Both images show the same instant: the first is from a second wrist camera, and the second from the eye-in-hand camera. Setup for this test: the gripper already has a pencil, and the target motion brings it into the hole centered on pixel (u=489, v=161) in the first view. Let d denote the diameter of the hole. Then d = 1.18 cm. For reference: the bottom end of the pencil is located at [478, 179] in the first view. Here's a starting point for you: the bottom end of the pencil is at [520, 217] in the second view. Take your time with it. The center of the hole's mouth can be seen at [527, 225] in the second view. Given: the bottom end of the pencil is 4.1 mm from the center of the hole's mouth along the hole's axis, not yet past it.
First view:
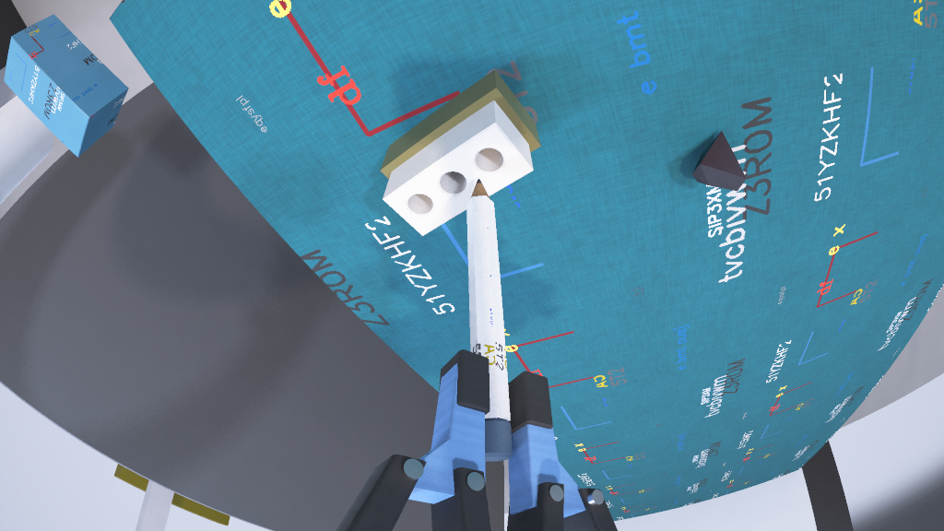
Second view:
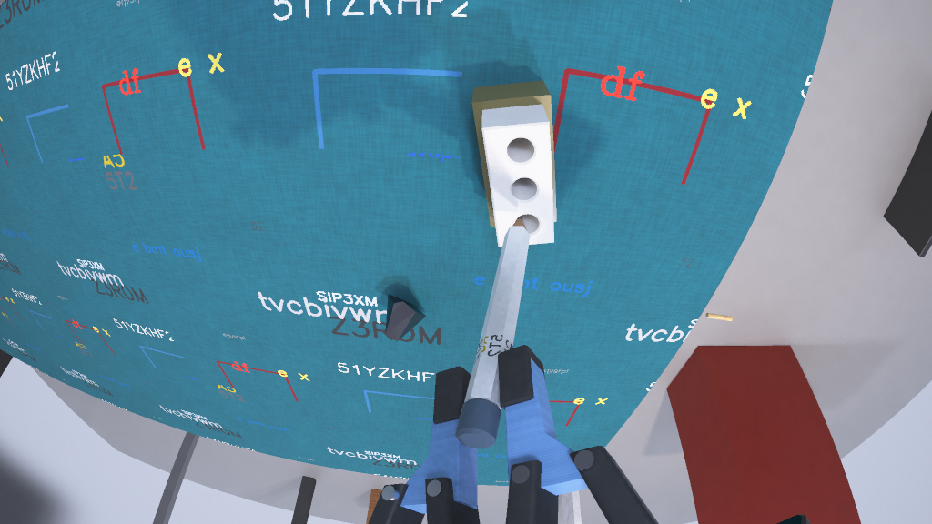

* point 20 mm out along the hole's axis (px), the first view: [489, 188]
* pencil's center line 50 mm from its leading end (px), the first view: [484, 279]
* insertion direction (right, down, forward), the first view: [0.02, -0.71, 0.71]
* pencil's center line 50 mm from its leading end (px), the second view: [506, 290]
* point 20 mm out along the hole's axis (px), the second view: [530, 251]
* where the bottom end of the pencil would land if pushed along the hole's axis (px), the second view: [520, 212]
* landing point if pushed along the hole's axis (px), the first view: [479, 174]
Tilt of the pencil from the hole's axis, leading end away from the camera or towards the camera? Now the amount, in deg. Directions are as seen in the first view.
towards, 9°
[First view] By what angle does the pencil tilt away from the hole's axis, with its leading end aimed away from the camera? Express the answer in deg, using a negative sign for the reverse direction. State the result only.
-9
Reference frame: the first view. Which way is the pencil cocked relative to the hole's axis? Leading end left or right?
left
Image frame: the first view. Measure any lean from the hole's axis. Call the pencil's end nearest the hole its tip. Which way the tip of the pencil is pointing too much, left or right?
It points too much to the left.
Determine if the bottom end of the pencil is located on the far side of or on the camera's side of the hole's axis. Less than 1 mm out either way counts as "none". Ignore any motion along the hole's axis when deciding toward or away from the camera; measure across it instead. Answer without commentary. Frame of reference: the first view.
far side
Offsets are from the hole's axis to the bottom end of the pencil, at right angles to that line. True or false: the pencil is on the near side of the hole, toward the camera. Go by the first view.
False
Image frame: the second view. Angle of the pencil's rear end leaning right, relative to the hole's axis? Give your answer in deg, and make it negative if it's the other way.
-9
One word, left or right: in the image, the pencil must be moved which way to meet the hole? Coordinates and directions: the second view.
right
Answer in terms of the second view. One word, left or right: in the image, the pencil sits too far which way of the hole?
left
